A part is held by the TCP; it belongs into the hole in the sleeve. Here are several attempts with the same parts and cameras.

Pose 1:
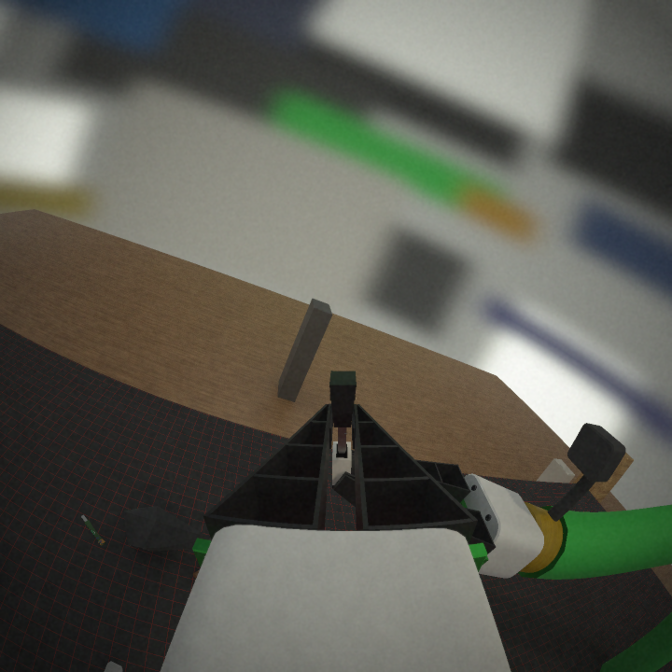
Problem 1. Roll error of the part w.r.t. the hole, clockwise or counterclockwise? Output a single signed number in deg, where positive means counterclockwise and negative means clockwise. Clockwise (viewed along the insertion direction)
0
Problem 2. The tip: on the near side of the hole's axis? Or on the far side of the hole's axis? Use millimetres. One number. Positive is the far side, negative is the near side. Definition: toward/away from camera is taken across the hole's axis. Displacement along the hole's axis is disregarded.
0.0
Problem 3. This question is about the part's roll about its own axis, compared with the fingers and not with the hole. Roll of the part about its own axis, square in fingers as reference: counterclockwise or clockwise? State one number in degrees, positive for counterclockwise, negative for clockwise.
0
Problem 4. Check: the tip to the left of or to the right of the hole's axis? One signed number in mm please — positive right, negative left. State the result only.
0.0
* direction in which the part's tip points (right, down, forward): [-0.01, 0.97, 0.26]

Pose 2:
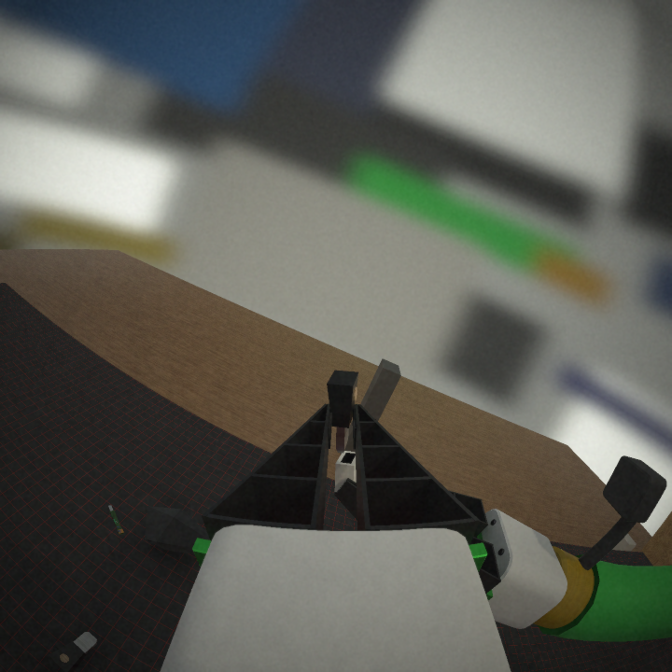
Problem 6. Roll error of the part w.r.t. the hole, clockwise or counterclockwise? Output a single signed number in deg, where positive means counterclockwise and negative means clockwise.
3
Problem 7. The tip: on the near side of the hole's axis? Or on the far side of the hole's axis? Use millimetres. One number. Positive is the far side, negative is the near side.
-0.6
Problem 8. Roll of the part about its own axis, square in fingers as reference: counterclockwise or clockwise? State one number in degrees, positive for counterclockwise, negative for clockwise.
-10
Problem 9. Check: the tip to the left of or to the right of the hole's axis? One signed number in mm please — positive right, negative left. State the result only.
-4.0
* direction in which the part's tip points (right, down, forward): [-0.01, 0.97, 0.26]

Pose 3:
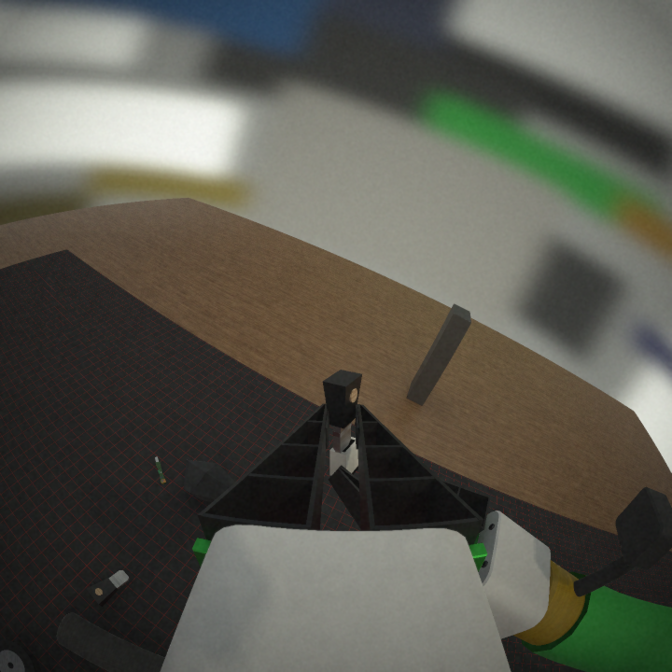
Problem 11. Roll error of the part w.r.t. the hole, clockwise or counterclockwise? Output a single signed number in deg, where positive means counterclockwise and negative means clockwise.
-1
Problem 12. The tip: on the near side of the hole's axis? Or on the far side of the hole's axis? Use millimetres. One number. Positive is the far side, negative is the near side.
-4.6
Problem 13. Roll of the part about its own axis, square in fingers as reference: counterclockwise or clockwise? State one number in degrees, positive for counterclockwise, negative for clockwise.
-28
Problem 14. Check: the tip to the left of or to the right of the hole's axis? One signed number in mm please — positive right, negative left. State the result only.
-2.2
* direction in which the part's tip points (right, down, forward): [-0.01, 0.97, 0.26]

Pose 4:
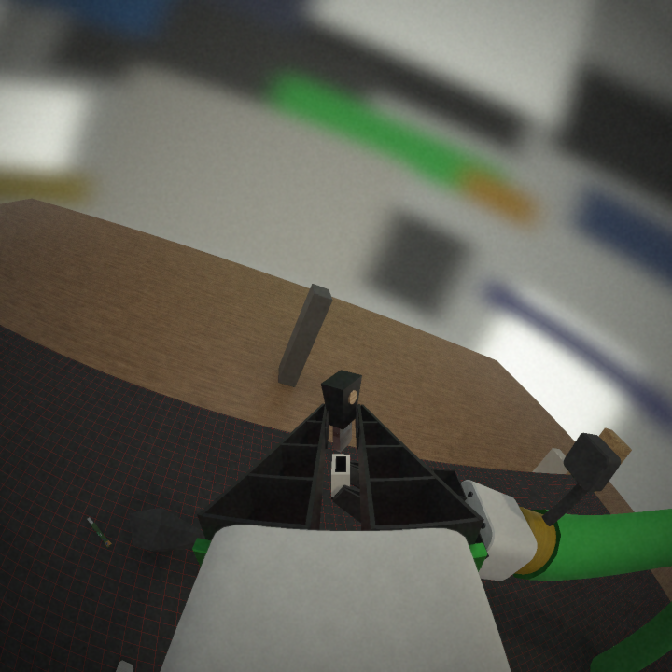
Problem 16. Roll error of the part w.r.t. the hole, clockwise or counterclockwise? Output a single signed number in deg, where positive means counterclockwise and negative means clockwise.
-31
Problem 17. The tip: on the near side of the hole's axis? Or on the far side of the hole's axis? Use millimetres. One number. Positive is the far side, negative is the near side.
3.1
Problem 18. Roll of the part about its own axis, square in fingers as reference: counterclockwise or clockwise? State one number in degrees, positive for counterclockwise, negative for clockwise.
-31
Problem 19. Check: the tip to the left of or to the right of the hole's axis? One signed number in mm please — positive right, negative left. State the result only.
0.8
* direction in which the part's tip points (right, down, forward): [0.02, 0.95, 0.32]

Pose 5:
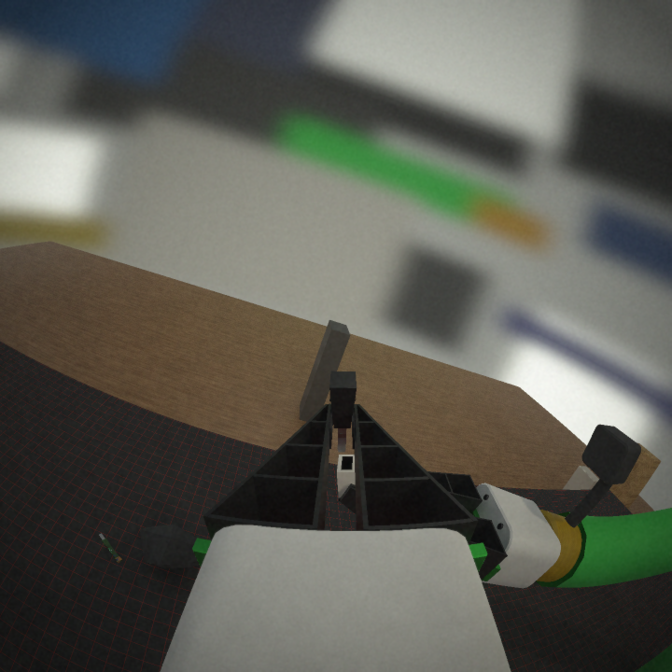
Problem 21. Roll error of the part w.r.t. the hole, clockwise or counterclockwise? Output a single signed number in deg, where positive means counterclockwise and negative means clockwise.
3
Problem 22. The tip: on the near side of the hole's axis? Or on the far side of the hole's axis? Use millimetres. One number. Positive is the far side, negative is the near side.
3.3
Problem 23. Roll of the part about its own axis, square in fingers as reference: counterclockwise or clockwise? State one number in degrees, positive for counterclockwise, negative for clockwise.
0
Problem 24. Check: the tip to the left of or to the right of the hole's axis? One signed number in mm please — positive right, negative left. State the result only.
-2.7
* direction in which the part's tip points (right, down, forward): [-0.01, 0.95, 0.32]

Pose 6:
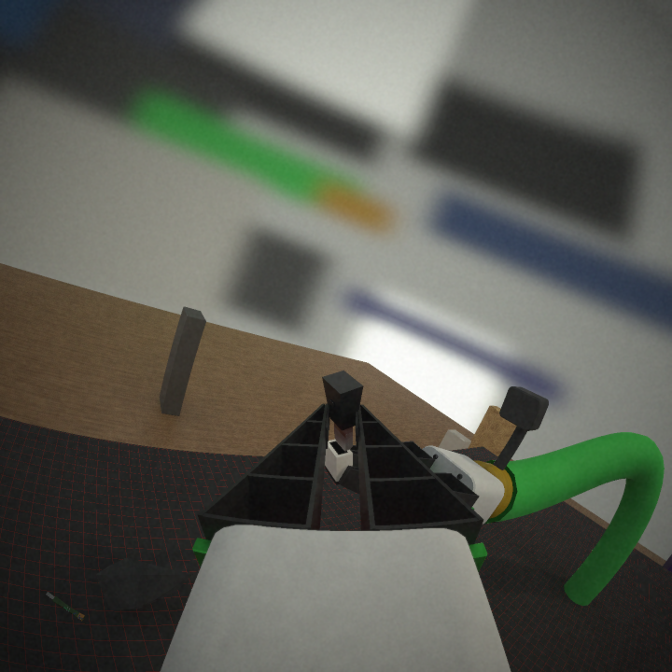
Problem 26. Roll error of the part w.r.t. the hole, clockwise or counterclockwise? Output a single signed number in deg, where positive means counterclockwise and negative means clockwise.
7
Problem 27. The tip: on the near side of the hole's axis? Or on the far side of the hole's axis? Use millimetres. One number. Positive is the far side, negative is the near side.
-7.6
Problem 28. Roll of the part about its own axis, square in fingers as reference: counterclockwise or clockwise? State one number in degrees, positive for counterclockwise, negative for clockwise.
32
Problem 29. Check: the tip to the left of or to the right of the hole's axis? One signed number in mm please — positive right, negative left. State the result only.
3.2
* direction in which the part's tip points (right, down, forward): [0.03, 0.92, 0.39]

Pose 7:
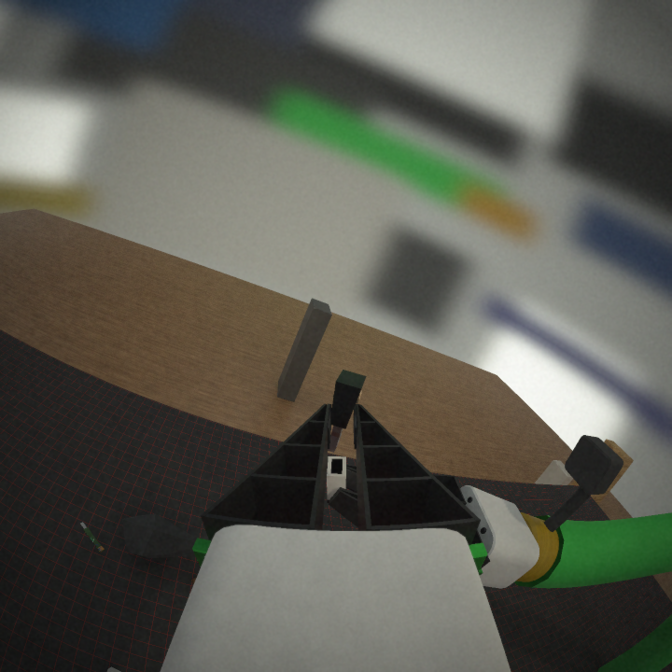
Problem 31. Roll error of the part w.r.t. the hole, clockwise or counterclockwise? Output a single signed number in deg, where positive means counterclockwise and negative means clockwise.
-11
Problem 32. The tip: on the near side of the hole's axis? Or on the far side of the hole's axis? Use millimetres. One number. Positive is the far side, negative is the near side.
5.0
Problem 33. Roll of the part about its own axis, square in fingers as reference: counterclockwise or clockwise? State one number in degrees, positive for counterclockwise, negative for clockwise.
-11
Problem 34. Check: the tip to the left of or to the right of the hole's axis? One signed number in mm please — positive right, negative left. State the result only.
-2.5
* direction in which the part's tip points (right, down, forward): [-0.23, 0.94, 0.25]

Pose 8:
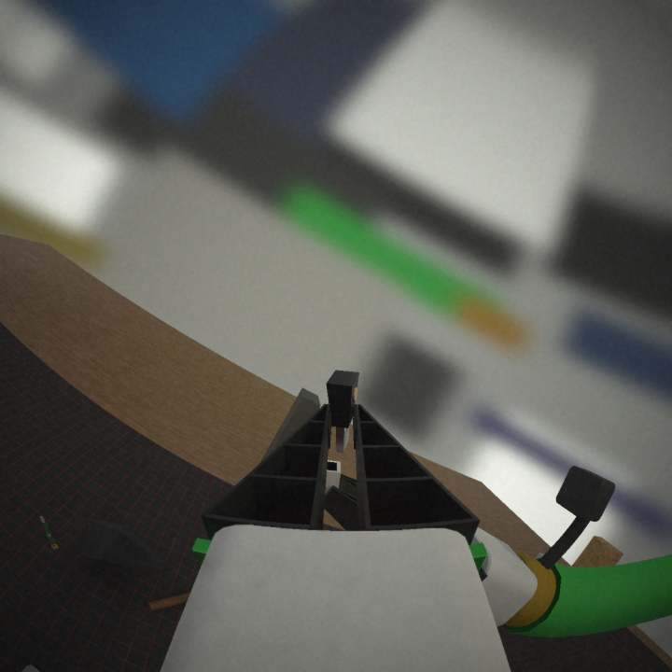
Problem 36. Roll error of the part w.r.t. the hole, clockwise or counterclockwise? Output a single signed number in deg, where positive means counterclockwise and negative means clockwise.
-13
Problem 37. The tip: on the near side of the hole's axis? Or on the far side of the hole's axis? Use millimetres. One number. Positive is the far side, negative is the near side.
1.2
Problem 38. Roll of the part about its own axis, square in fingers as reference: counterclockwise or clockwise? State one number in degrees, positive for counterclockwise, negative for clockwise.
-13
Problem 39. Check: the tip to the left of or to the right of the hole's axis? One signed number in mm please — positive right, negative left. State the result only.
5.3
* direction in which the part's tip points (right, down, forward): [-0.01, 0.97, 0.26]
